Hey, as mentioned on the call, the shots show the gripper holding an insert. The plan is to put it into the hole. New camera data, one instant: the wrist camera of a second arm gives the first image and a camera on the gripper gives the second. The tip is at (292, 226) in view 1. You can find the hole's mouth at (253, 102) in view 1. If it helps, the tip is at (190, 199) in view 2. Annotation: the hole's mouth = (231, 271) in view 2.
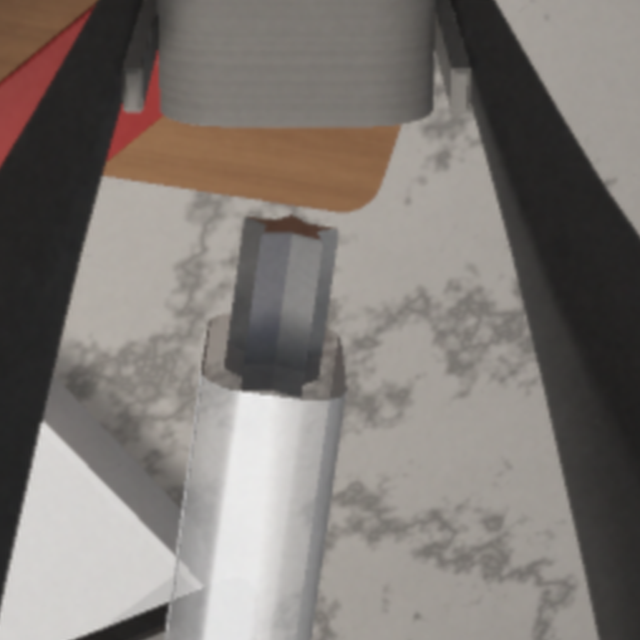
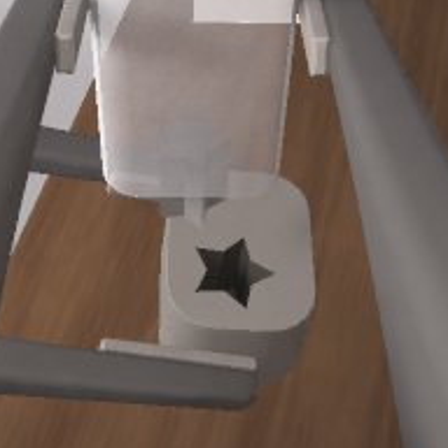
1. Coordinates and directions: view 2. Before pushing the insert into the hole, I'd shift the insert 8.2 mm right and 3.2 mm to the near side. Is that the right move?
No. Tilt the insert's back end 4° right and 8° to the far side, pivoting on its tip. Then make that move, and push it straight in.

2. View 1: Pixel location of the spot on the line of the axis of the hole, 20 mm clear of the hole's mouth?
(253, 269)

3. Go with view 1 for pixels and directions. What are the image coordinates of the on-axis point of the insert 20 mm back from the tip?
(268, 400)

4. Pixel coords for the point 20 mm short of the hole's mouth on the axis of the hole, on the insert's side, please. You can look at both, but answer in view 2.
(246, 194)

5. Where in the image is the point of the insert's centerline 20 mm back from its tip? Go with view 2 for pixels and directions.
(191, 130)

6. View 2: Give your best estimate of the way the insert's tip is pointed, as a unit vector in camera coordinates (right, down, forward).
[-0.01, 0.63, 0.77]

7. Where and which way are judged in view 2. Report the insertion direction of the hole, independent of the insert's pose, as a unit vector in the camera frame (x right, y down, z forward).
[-0.10, 0.73, 0.68]

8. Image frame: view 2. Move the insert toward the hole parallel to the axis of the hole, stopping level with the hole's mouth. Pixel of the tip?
(183, 245)

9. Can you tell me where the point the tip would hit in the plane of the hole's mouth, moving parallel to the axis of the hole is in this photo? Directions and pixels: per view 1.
(292, 120)
